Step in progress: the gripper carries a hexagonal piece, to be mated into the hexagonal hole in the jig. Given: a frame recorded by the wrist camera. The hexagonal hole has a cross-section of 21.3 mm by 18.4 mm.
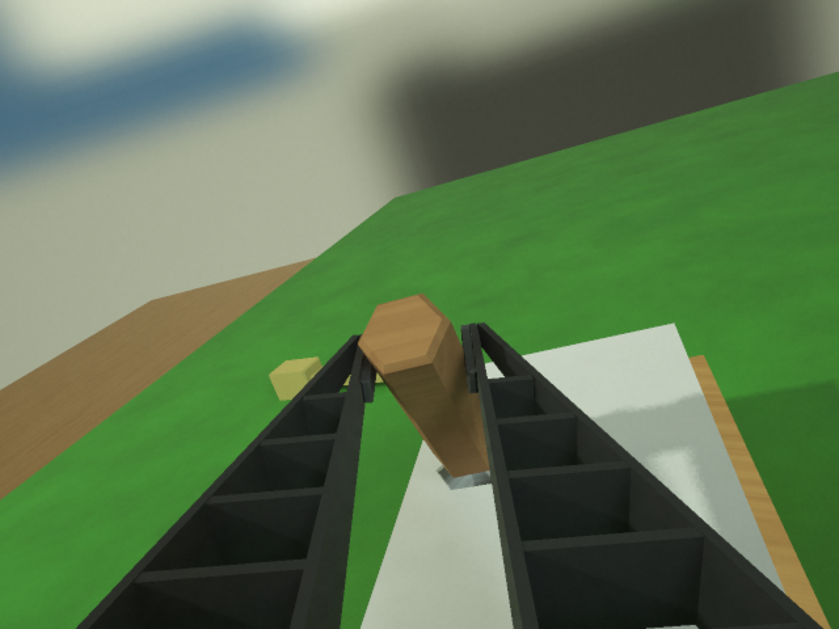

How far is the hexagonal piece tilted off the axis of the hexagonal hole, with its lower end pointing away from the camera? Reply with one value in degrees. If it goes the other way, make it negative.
+35
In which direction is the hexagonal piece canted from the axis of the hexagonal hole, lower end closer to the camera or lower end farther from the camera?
Farther
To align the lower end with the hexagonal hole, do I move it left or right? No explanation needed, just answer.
Right
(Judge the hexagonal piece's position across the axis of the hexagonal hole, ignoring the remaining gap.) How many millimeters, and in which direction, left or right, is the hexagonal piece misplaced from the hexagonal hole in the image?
0.6 mm, left
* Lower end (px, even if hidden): (467, 446)
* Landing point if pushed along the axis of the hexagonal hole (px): (475, 468)
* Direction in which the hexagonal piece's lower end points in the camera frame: [0.27, 0.54, 0.80]
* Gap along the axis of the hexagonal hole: 6.7 mm
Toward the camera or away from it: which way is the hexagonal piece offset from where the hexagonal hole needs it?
Toward
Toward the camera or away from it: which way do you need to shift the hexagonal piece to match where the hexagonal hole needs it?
Away
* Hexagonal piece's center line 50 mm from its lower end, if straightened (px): (404, 266)
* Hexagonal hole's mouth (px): (476, 463)
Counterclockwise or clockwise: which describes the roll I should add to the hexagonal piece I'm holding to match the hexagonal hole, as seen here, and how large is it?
Clockwise, 6°.
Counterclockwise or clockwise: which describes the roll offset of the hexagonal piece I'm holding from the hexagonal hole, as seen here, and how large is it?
Counterclockwise, 6°.
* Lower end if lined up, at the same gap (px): (468, 442)
